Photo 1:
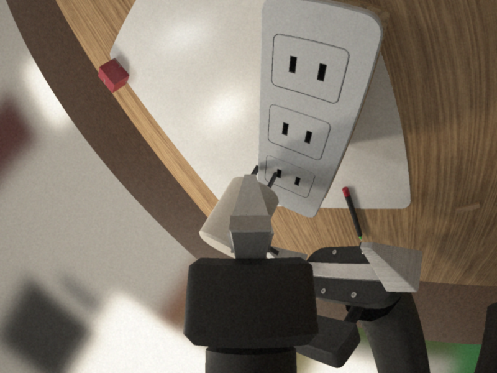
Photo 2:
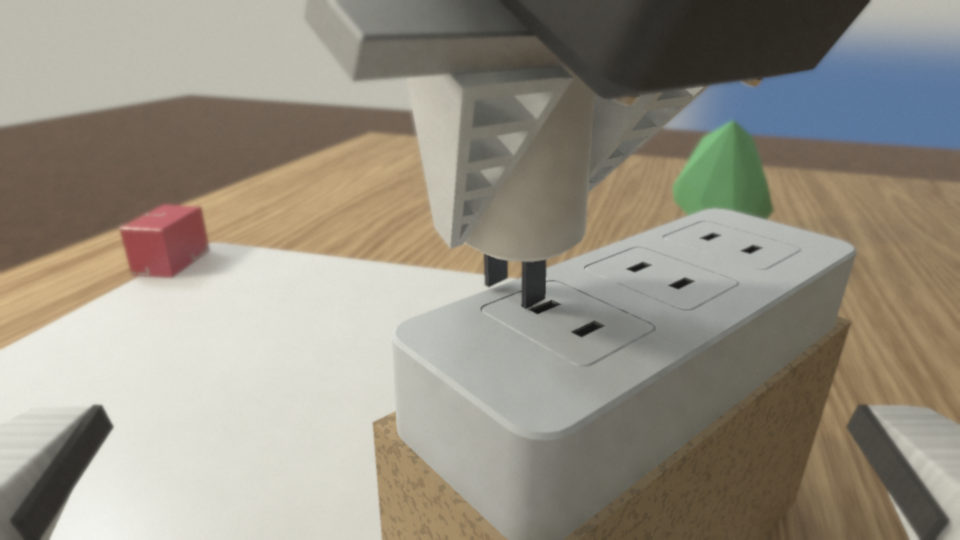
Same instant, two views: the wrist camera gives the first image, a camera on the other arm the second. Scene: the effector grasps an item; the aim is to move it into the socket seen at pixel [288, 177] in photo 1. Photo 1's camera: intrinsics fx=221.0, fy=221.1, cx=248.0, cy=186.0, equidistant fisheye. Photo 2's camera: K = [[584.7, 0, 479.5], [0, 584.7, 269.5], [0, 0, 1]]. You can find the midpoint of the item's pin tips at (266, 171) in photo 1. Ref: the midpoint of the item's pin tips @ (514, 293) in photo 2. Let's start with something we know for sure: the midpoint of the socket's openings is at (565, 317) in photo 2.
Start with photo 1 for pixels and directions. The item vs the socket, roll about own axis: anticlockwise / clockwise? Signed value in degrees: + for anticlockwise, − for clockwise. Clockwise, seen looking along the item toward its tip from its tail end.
0
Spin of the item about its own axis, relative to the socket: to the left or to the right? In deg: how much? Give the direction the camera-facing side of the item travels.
0°
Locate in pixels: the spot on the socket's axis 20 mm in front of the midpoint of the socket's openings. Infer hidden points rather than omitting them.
(274, 201)
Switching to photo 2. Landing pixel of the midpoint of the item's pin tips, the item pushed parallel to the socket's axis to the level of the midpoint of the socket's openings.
(514, 295)
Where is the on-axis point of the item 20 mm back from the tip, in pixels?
(514, 215)
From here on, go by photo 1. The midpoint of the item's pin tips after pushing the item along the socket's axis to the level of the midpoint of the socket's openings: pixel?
(266, 170)
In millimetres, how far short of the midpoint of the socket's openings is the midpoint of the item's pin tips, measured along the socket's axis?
0.7 mm
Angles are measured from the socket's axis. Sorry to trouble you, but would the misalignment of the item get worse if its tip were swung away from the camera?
No
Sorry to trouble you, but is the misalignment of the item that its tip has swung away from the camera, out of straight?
No
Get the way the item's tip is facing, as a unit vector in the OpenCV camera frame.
[0.45, -0.77, 0.45]
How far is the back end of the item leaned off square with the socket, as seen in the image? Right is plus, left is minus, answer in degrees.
4°
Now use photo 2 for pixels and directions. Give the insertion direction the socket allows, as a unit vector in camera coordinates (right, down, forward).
[-0.01, 0.91, 0.41]
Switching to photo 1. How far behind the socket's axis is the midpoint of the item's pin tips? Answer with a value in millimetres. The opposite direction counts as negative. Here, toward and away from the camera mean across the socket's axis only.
5.5
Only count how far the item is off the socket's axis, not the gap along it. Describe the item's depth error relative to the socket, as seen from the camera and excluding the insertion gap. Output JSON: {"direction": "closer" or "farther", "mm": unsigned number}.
{"direction": "farther", "mm": 5.5}
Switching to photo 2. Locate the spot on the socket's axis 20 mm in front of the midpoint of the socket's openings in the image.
(572, 232)
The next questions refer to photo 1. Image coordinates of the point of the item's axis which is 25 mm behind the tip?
(249, 202)
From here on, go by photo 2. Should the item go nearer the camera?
Yes
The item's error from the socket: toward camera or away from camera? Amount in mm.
Away from camera, 8.8 mm.
